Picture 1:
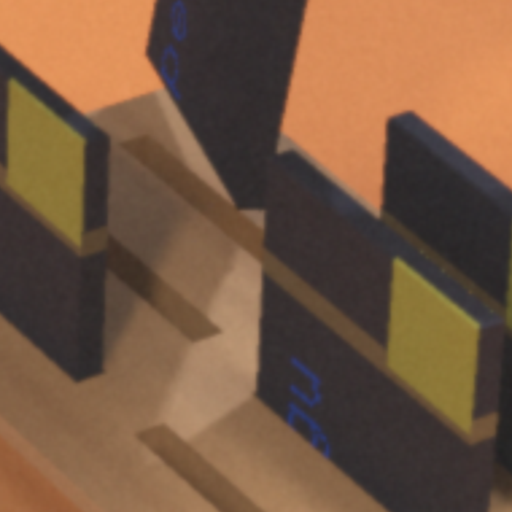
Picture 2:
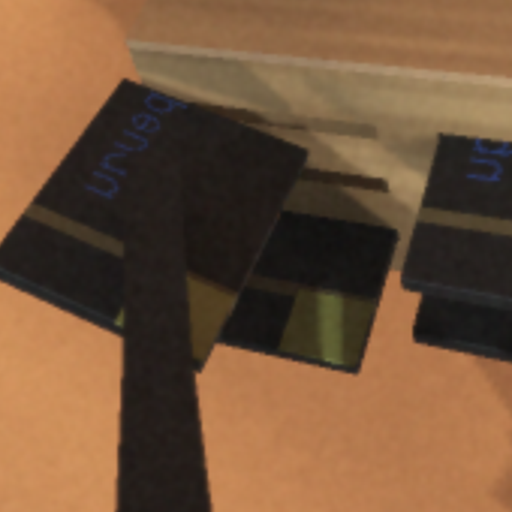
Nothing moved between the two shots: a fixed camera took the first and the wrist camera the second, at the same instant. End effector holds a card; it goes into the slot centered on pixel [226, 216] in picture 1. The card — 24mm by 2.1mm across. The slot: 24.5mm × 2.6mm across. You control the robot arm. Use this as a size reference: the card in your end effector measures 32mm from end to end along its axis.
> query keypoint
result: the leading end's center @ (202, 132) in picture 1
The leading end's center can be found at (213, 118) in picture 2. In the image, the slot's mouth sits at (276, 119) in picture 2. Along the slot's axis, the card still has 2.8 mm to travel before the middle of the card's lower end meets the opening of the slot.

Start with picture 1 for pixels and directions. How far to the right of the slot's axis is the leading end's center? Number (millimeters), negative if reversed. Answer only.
-2

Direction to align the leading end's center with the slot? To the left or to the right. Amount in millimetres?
right, 2 mm

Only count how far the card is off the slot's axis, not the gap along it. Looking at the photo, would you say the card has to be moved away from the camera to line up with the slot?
No

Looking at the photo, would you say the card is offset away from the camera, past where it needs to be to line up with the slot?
Yes

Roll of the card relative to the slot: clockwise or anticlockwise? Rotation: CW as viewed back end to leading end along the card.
clockwise

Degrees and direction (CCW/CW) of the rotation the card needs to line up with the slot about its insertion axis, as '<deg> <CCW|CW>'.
18 CCW

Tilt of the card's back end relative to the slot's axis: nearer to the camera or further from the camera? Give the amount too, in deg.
further, 6 degrees

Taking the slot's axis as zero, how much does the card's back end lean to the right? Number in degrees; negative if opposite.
+8

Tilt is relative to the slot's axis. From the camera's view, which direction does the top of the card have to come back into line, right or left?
Left
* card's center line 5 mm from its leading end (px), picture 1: (215, 70)
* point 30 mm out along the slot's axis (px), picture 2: (187, 338)
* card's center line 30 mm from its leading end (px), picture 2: (99, 302)
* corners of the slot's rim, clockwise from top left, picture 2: (181, 101), (375, 125), (378, 140), (186, 115)
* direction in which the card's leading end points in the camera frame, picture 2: [0.42, -0.52, 0.74]
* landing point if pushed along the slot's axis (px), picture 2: (221, 100)
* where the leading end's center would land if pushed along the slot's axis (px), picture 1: (201, 165)

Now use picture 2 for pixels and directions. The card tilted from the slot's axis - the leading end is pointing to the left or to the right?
right

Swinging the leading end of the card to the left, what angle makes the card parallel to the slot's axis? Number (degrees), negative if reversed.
+5

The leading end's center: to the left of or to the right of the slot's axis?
left

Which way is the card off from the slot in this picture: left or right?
left
